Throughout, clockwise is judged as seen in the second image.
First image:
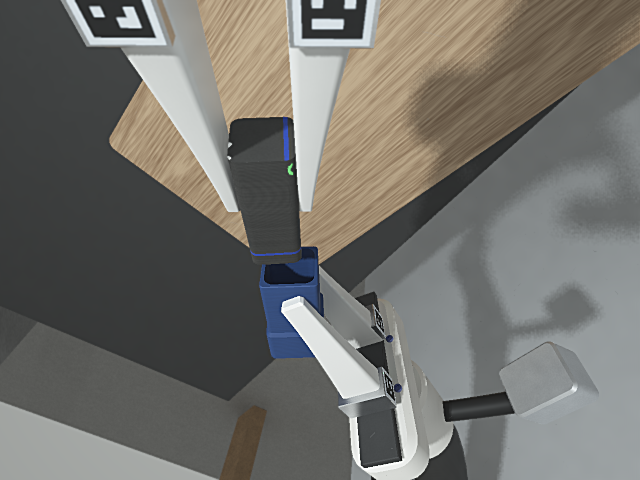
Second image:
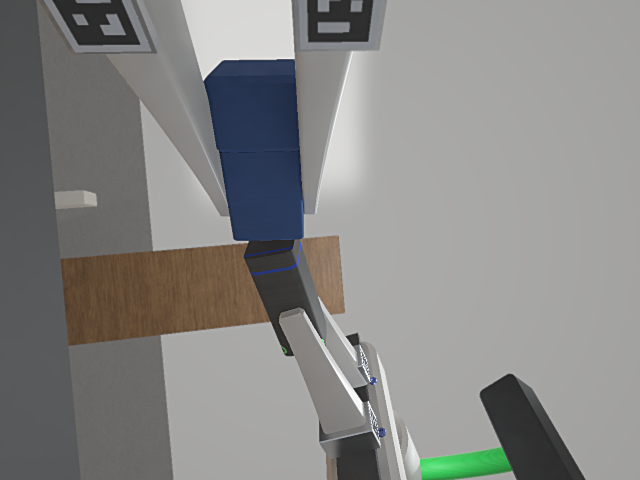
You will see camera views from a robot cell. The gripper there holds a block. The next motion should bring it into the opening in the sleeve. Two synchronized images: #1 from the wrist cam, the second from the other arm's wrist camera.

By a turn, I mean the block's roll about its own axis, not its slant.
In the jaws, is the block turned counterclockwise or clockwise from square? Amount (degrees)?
3° clockwise
